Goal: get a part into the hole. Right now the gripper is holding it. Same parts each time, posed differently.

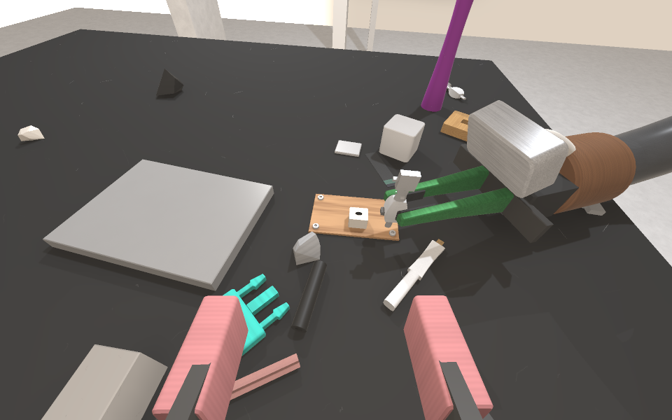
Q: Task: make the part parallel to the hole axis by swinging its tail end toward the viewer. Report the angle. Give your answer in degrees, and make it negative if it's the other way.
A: -4

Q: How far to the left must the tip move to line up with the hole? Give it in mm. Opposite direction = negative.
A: 25

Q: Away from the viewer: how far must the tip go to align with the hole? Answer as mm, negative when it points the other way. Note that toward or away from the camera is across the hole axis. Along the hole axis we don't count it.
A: 7
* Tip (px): (387, 226)
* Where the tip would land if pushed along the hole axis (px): (387, 226)

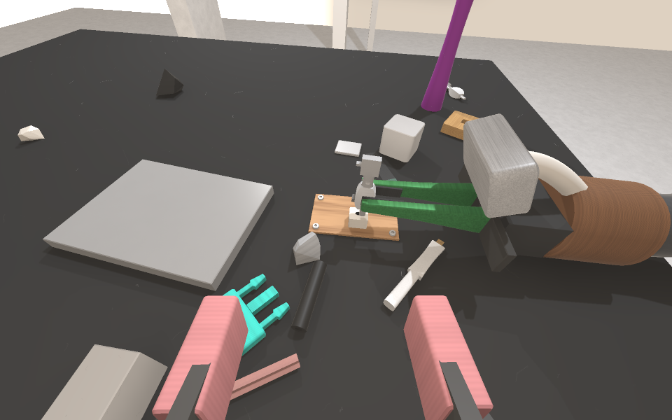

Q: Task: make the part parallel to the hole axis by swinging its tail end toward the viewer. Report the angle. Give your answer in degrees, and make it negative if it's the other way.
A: -2

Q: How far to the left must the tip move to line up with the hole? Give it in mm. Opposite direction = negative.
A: 3

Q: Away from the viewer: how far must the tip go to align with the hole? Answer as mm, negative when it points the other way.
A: 3
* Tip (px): (362, 215)
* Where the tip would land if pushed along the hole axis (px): (361, 216)

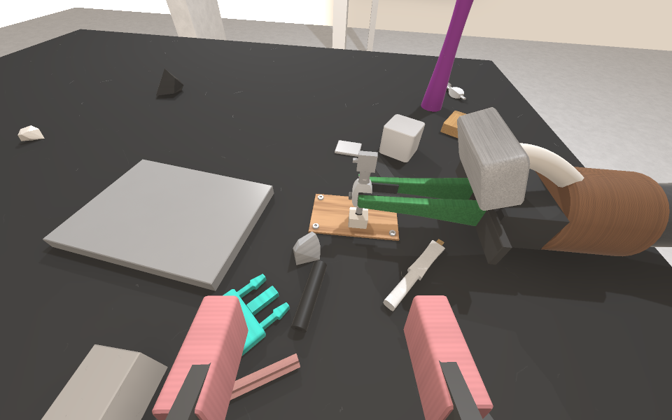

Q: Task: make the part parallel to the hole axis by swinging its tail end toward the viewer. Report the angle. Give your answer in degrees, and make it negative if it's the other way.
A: 0

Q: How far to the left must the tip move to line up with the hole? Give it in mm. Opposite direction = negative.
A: 0

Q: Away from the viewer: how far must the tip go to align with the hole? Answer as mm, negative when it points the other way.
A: 0
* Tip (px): (358, 212)
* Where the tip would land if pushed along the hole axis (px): (358, 213)

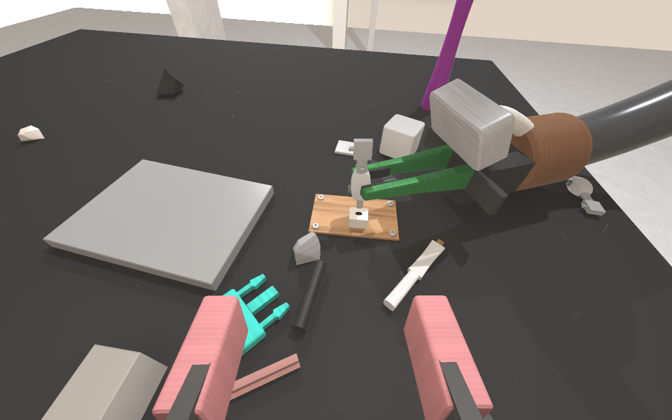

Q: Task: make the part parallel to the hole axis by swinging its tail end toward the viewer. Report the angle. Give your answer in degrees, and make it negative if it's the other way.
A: 7

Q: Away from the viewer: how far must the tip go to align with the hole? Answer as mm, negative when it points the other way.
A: -1
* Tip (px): (359, 207)
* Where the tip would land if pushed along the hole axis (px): (358, 212)

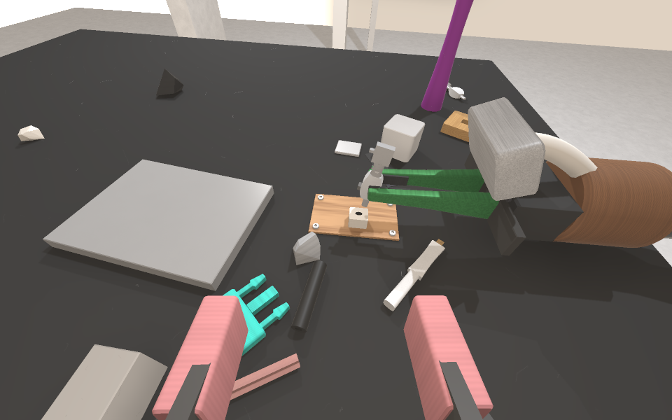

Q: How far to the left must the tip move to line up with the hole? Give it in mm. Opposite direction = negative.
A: 3

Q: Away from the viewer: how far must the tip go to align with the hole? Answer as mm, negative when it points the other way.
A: -5
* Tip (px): (364, 205)
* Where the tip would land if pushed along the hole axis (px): (363, 210)

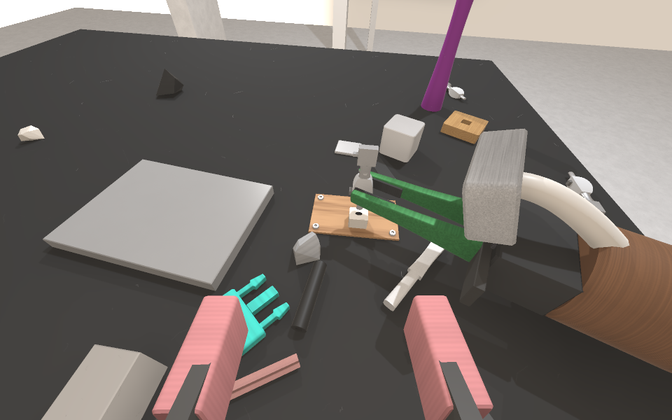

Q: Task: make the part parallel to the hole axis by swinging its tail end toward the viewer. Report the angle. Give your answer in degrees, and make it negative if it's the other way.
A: 0

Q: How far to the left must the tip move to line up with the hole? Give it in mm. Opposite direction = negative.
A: 0

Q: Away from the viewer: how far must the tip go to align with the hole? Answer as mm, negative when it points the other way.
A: 0
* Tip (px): (359, 208)
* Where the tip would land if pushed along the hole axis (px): (358, 213)

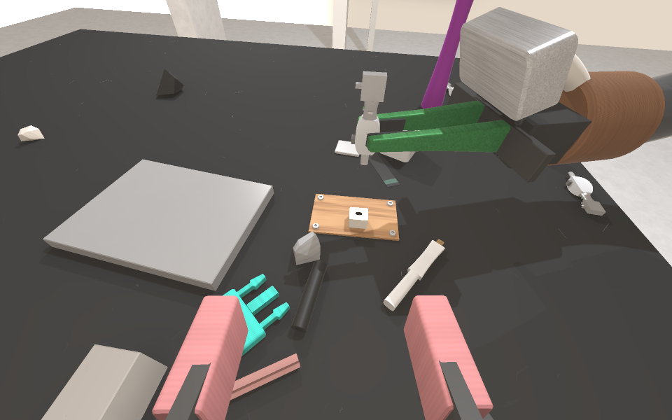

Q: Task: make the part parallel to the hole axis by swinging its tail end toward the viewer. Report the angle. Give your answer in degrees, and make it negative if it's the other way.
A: -1

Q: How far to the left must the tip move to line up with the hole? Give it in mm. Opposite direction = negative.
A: -2
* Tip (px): (364, 163)
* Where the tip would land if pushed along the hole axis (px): (356, 213)

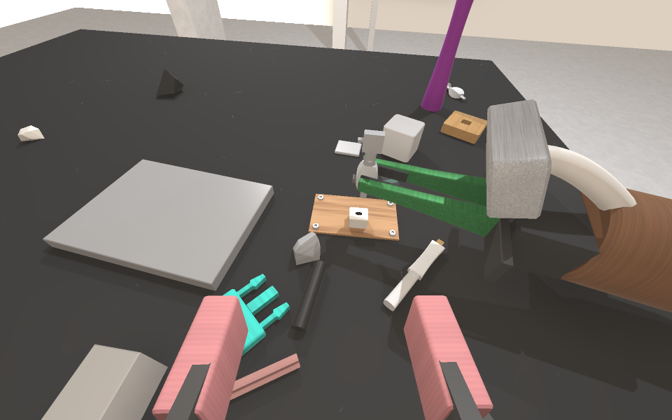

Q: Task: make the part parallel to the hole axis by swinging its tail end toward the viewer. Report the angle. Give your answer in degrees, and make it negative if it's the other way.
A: -3

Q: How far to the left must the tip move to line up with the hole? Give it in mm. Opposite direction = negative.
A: 1

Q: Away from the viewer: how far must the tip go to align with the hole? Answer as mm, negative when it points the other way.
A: -2
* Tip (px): (363, 196)
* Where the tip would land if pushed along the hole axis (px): (360, 212)
